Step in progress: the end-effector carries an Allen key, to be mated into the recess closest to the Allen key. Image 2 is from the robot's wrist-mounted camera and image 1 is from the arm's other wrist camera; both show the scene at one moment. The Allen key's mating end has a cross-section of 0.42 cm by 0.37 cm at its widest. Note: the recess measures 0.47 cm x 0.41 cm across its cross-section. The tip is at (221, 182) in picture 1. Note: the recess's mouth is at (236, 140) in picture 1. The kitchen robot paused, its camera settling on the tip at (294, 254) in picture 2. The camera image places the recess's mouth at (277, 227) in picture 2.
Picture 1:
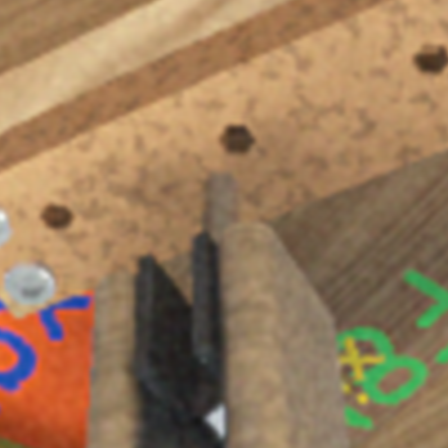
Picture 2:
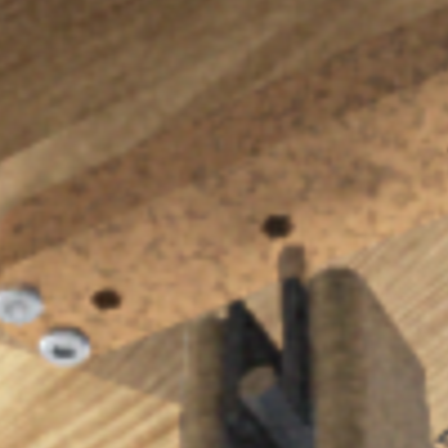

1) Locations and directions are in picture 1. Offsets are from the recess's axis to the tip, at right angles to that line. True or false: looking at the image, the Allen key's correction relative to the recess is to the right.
True
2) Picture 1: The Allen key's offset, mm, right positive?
-1.5 mm
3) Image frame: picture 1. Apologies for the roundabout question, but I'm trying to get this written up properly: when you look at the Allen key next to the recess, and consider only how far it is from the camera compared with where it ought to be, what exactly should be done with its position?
Move it closer to the camera
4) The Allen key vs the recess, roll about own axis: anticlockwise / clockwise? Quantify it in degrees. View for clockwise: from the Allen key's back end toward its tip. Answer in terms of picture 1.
Unclear from this view: probably between 13 deg clockwise and 23 deg anticlockwise. I'd look again from closer, or from another side.
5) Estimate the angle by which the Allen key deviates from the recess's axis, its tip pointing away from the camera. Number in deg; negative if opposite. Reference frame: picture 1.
-10
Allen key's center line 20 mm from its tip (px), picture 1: (219, 314)
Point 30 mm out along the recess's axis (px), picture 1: (231, 300)
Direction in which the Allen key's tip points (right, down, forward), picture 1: [0.04, -0.79, 0.62]
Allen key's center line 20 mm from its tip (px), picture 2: (305, 367)
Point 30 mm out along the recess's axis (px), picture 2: (295, 427)
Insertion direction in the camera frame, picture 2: [-0.06, -0.80, 0.60]
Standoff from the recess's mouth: 6.3 mm
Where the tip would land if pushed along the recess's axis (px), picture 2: (290, 216)
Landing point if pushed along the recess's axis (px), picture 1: (223, 152)
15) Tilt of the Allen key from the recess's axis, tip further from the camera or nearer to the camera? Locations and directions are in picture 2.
Further
